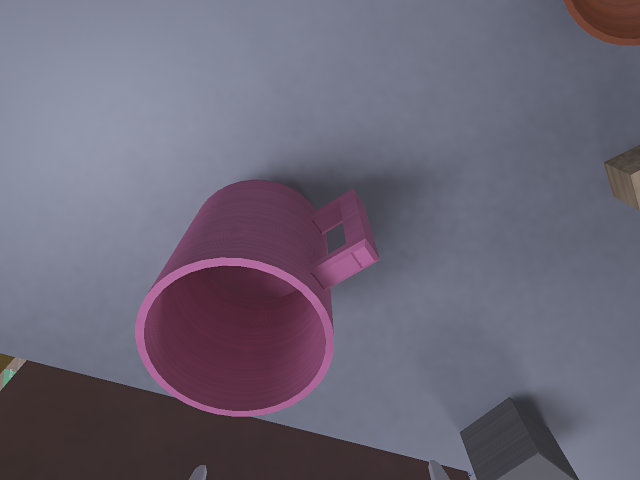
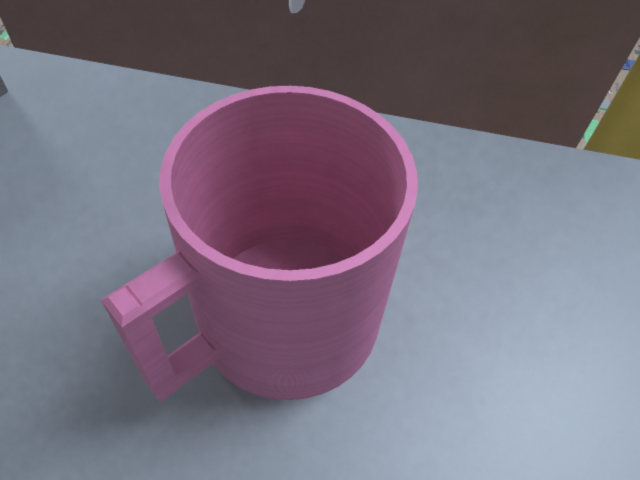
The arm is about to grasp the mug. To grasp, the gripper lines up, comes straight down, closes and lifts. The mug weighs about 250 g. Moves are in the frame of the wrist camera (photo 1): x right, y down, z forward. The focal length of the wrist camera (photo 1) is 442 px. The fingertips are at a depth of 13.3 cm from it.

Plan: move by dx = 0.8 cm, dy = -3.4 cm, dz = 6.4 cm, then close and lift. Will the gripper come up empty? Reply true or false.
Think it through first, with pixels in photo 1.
Open fingertips: (260, 318) and (410, 315)
Their height above the table: 8.4 cm
Way in: clear.
The fingers overlap it by 1.3 cm from their tips.
Width at the pads: 0.3 cm
Once gripped, the pads press on it head-on.
Weight: about 250 g
Center of mass: (260, 272), 3.5 cm horizontally from the middle of where it's gripped
The pads can hold that.
Answer: false
